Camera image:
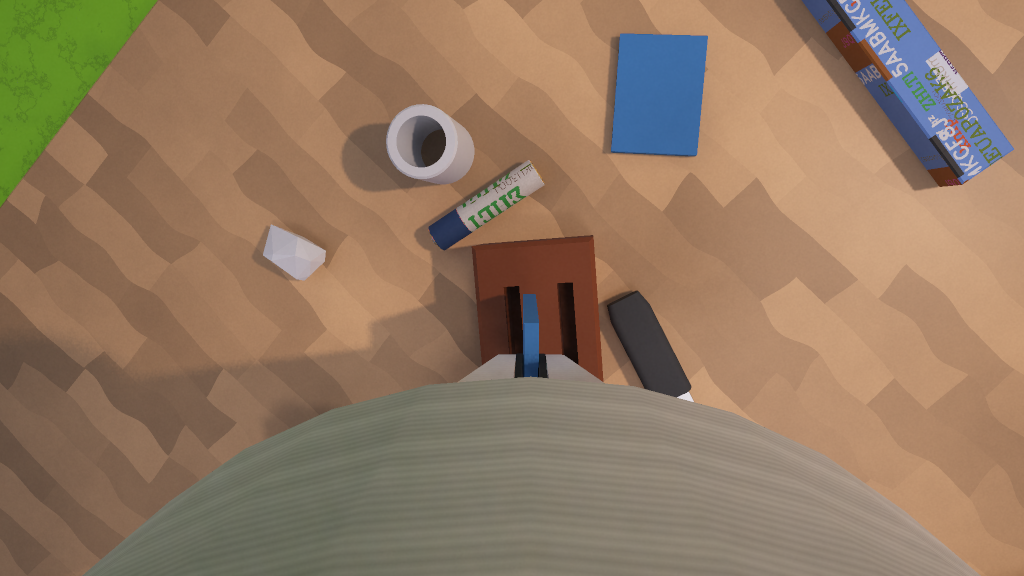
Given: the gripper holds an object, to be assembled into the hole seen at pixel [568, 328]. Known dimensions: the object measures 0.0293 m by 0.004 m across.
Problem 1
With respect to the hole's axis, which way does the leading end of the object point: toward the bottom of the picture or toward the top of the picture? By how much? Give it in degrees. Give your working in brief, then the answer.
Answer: Leading end at (529, 339)
30 mm back along its center line: (530, 367)
If it were straight, that would be at (518, 360)
The difference has a component of 7.4 px toward the bottom of the picture
At about 3.63 px/mm, that's 7.4 / 3.63 = 2.0 mm
Its back end leans asin(2.0 / 30) = 4° that way, so its leading end points toward the top of the picture
So: up, 4 degrees
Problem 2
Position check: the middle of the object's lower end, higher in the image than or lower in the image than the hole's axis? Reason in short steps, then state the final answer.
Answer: Leading end at (529, 339), hole at (568, 328)
Gap along the axis ≈ 9.4 mm
Pushed straight in, it lands at (531, 334)
Its miss has a component of 6.2 px toward the bottom of the picture
Scale that way ≈ 2.98 px/mm
Offset = 6.2 / 2.98 = 2.1 mm
So: lower
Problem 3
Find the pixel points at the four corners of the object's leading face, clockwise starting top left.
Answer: (523, 294), (535, 294), (535, 383), (522, 383)
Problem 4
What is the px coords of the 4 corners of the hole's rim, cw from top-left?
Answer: (556, 283), (572, 282), (579, 373), (563, 374)
